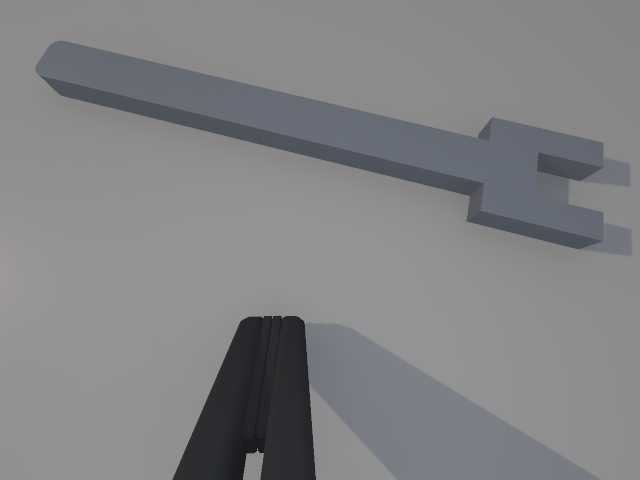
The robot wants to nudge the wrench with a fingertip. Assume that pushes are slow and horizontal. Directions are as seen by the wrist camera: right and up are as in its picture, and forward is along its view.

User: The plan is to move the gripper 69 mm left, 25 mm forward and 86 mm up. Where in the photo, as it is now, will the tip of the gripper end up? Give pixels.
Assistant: (76, 44)

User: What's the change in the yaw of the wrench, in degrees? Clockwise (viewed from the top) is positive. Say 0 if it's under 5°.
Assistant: 9

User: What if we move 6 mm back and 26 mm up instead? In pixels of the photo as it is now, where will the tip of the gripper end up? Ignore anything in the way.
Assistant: (269, 220)

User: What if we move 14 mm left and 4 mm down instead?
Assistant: (218, 337)

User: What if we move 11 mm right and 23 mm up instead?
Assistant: (316, 234)
